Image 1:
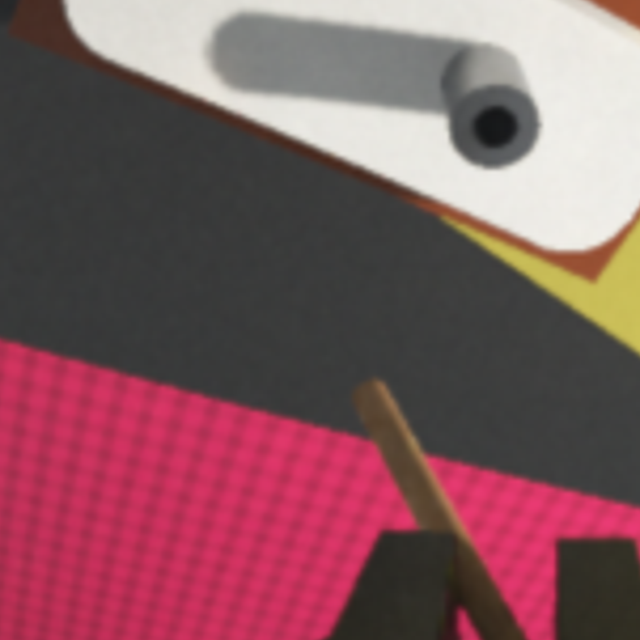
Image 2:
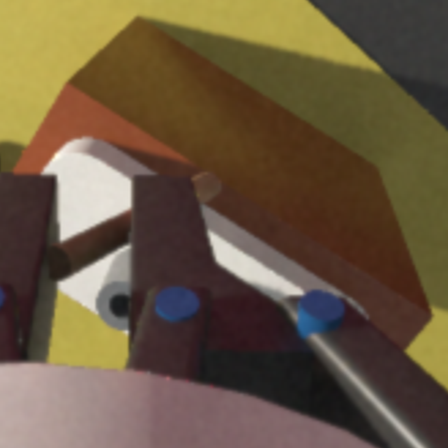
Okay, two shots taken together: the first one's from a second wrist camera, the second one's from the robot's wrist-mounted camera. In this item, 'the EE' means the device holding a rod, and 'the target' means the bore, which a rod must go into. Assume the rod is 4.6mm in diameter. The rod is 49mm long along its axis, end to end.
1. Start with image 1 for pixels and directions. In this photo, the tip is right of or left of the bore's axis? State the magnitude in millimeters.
18.7 mm left

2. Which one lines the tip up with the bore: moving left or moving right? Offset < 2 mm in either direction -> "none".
right

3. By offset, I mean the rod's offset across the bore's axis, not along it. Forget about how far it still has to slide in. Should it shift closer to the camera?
Yes

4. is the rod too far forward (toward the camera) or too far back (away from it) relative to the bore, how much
too far back, 30.9 mm

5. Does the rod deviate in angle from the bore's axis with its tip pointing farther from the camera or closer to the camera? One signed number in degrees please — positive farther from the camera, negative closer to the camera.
-8

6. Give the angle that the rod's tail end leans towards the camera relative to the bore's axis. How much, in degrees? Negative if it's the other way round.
-8

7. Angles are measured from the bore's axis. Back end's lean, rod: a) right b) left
a
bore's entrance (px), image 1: (495,127)
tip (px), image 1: (368,394)
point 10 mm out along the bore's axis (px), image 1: (504,163)
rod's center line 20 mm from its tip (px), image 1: (429,506)
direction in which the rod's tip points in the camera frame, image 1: [-0.46, -0.64, 0.62]
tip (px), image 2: (209,184)
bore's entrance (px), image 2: (122,306)
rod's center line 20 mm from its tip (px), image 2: (159,210)
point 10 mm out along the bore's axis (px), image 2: (112,332)
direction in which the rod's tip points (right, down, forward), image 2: [0.49, -0.07, 0.87]
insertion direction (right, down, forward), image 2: [0.18, -0.21, 0.96]
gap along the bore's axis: 9.2 mm
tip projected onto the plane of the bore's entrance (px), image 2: (212,167)
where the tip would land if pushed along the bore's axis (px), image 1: (367,351)
